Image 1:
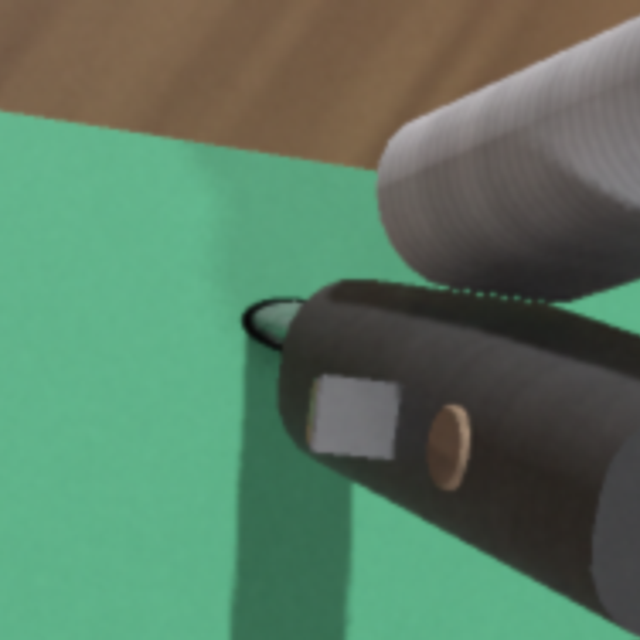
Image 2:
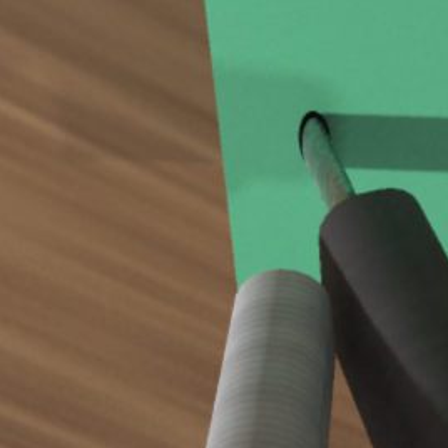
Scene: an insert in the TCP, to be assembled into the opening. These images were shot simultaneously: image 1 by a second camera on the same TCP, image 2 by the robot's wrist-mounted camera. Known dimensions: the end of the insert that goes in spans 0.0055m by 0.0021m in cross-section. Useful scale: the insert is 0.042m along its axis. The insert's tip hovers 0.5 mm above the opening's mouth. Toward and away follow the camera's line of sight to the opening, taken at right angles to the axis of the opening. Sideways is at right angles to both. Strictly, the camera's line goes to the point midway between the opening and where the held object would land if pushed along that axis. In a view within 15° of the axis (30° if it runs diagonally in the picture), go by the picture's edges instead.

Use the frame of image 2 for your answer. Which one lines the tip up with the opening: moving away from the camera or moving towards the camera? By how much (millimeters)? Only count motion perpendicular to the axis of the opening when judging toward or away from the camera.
0.0 mm

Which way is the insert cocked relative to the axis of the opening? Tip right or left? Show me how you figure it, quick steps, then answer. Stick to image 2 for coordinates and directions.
Tip at (314,144)
20 mm back along its center line: (394,317)
If it were straight, that would be at (294,328)
The difference has a component of 98.9 px right
At about 14.86 px/mm, that's 98.9 / 14.86 = 6.7 mm
Its back end leans asin(6.7 / 20) = 20° that way, so its tip points left
Answer: left

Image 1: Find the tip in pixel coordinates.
(308,325)

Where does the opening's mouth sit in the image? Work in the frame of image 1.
(303,327)

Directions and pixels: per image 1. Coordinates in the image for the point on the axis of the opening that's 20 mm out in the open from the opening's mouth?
(510,230)

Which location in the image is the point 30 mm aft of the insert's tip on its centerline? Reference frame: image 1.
(618,460)

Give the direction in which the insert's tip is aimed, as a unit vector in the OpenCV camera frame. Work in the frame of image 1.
[-0.47, -0.34, 0.81]

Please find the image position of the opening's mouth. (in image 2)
(314,140)

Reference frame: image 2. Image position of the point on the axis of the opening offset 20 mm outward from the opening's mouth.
(294,323)

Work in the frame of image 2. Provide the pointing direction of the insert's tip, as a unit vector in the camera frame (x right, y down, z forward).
[-0.34, -0.54, 0.77]

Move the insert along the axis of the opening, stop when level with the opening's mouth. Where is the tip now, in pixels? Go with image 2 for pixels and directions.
(314,140)

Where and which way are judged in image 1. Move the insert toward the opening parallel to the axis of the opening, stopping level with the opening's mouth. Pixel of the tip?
(304,327)

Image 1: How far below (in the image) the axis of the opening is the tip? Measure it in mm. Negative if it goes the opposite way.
0.0
